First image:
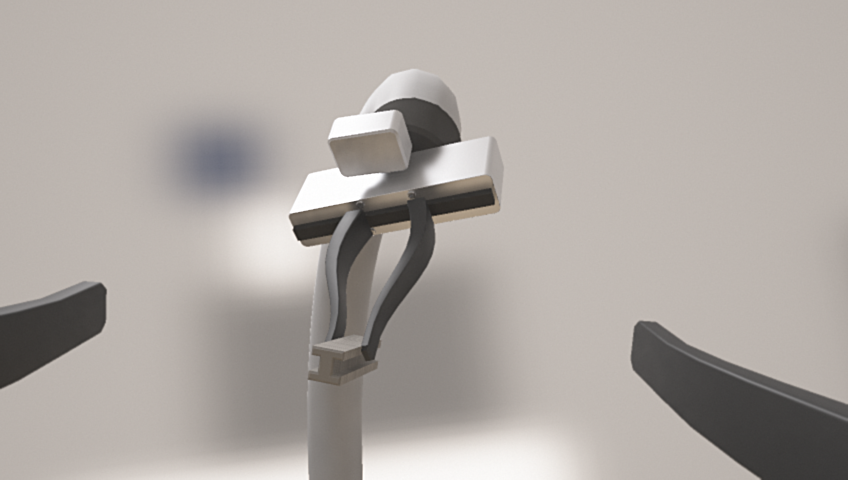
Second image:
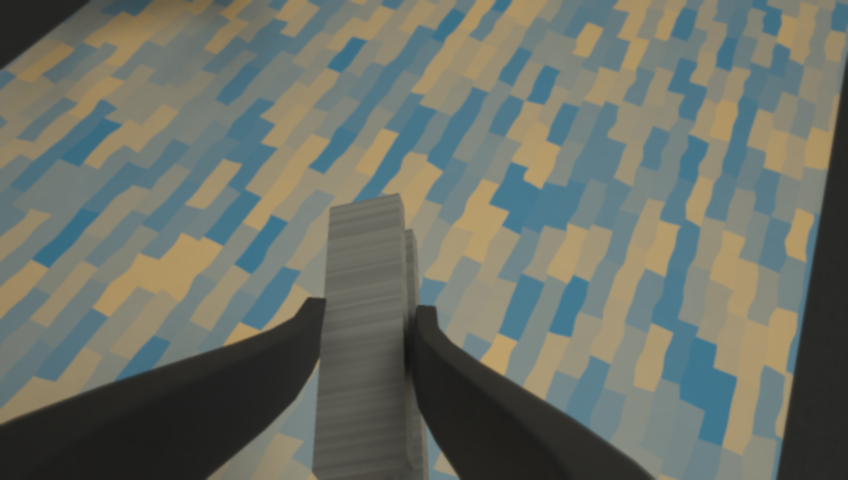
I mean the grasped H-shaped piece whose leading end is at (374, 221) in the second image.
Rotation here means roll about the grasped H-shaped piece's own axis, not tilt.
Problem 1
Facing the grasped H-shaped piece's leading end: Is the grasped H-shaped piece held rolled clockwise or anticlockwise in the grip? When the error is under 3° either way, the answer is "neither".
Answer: clockwise
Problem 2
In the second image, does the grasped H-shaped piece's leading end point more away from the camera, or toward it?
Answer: away
